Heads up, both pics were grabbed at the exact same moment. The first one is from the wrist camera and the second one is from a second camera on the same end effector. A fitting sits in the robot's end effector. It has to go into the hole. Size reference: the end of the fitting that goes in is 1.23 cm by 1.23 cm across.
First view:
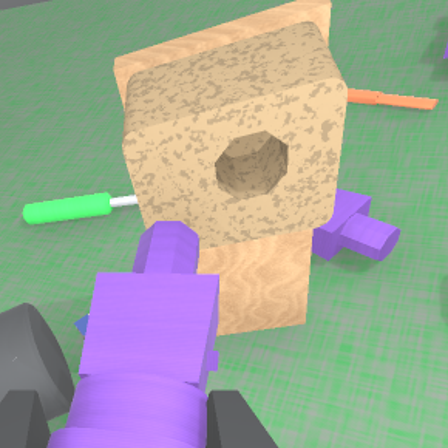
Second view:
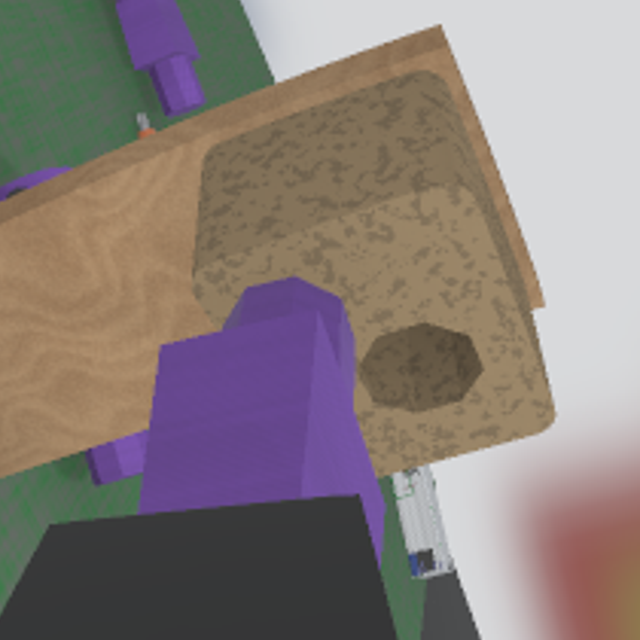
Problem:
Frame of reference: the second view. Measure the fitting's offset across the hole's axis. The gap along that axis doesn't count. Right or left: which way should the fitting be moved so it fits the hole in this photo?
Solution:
right
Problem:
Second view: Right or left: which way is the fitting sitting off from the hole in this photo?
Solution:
left
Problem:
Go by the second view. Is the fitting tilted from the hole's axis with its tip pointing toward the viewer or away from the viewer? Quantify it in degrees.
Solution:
away, 8.3°
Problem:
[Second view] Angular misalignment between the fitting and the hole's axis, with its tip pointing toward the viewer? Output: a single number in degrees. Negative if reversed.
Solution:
-8.3
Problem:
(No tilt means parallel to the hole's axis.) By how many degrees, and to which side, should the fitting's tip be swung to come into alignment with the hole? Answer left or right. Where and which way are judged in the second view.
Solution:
2.8 degrees, left
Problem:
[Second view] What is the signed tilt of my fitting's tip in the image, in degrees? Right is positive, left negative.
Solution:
2.8°
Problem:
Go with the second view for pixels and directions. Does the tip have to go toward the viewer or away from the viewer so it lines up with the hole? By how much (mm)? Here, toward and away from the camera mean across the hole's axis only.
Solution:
away, 14.4 mm
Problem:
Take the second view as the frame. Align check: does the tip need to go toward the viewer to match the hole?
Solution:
no
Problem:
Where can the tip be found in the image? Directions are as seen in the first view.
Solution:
[170, 242]
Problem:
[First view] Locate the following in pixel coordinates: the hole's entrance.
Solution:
[251, 167]
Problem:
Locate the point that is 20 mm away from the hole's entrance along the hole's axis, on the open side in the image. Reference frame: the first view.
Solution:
[264, 235]
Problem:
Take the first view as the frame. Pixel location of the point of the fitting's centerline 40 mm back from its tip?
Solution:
[138, 408]
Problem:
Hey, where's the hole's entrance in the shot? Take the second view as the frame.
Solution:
[420, 369]
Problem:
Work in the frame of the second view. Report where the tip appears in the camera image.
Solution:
[289, 328]
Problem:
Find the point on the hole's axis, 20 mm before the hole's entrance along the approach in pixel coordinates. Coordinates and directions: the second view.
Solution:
[436, 508]
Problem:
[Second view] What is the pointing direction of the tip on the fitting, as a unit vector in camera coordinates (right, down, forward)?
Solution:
[0.09, -0.72, 0.69]
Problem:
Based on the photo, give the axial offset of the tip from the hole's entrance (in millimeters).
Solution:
7.2 mm
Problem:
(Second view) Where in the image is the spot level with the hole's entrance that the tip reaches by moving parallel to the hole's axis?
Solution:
[288, 282]
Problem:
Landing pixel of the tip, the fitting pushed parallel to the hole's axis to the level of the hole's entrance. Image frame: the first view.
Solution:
[170, 220]
